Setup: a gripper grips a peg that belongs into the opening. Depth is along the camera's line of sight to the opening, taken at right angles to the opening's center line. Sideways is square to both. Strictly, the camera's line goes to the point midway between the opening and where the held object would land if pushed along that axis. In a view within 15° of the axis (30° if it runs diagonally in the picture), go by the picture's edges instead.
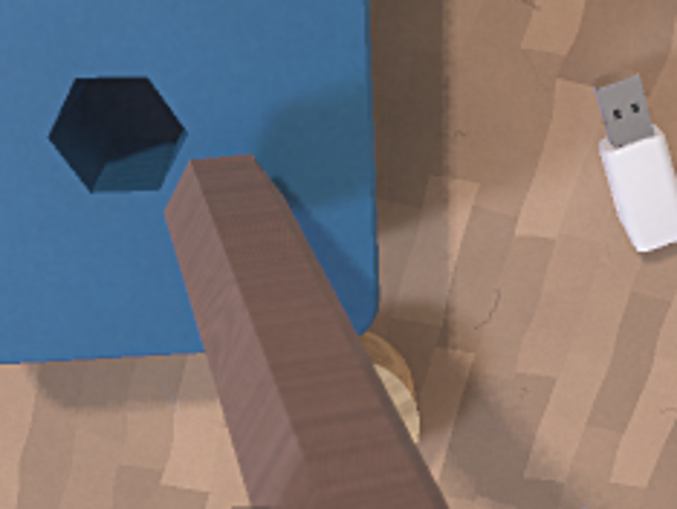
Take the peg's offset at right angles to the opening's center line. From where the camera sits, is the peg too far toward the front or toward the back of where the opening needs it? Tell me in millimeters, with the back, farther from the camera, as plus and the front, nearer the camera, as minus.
+2 mm
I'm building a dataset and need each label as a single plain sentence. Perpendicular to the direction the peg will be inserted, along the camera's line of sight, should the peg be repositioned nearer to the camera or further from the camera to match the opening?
It should be repositioned nearer to the camera.
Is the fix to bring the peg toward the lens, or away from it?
Toward the lens, 2 mm.
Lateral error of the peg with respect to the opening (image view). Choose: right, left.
Right
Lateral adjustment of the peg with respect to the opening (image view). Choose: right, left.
Left
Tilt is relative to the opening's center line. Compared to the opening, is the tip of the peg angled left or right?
Left.
